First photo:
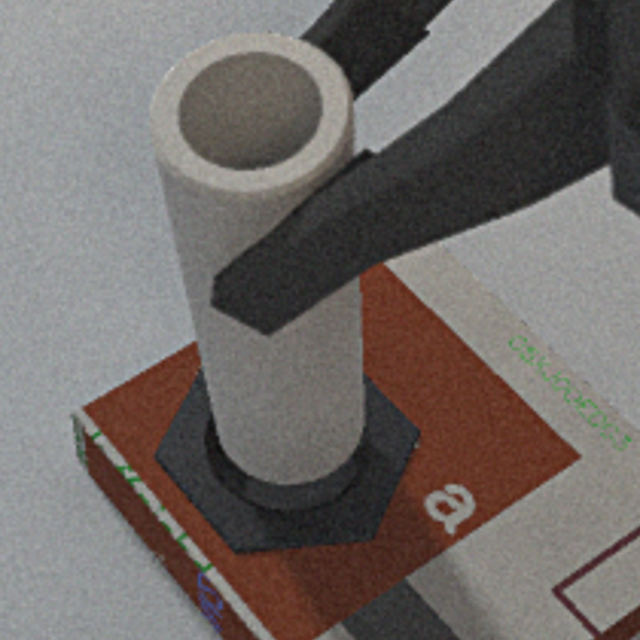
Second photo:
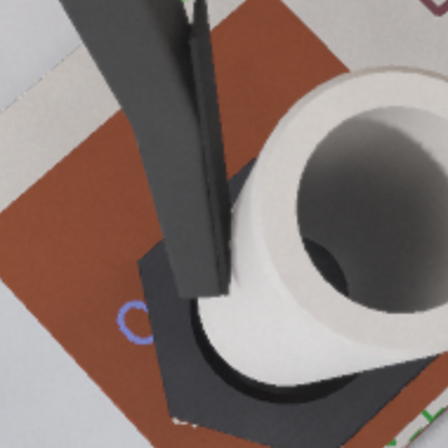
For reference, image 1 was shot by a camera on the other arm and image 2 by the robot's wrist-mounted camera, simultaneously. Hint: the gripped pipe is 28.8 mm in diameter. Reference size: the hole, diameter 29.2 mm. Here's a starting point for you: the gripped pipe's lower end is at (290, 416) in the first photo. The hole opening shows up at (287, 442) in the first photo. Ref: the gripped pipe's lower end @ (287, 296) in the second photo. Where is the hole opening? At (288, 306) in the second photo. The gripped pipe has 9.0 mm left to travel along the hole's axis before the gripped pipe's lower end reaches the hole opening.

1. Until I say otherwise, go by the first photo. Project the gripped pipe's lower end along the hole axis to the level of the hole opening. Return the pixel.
(287, 442)
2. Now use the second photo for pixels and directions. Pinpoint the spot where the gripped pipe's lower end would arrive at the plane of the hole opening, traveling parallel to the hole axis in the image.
(288, 306)
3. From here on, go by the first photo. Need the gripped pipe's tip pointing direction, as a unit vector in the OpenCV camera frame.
[0.12, 0.42, 0.90]
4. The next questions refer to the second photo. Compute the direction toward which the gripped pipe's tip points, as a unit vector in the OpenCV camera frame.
[-0.16, 0.10, 0.98]
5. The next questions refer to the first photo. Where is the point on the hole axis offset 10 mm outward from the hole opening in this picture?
(290, 414)
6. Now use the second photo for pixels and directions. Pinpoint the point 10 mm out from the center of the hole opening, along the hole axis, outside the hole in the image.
(287, 295)
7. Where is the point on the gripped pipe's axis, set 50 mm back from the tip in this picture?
(331, 262)
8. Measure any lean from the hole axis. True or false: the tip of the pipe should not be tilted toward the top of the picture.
True
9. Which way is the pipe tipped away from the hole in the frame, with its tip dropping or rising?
rising
